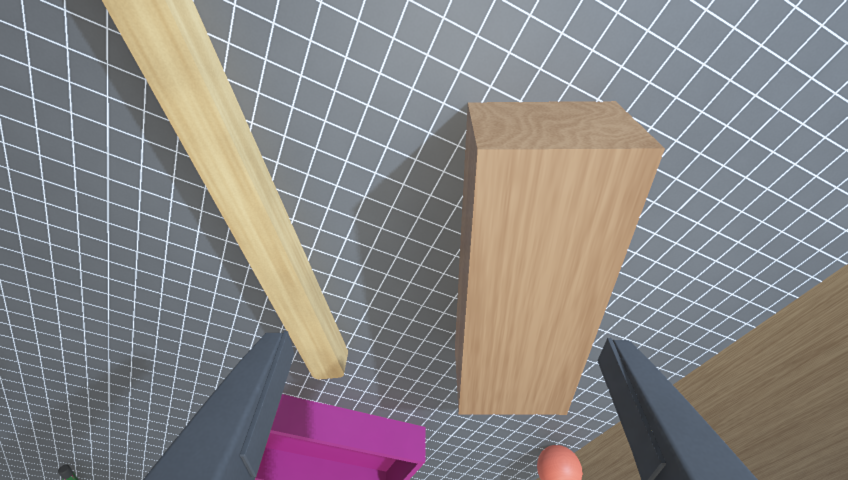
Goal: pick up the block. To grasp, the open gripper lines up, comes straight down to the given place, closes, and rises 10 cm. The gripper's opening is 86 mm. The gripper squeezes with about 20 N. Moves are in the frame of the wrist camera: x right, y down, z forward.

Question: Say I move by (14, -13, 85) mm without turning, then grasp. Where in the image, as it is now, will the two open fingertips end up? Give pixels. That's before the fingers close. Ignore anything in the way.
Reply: (377, 272) and (555, 276)

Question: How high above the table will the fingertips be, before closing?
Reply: 18 mm

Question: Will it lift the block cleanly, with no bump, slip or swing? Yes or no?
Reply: No

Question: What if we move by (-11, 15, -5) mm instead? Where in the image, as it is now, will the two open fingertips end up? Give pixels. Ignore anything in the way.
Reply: (244, 405) and (569, 412)

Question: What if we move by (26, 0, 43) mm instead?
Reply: (395, 314) and (620, 319)

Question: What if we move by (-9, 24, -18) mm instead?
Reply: (229, 464) and (597, 471)

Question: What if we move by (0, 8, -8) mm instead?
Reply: (281, 379) and (614, 386)

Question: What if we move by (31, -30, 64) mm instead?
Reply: (410, 235) and (609, 239)
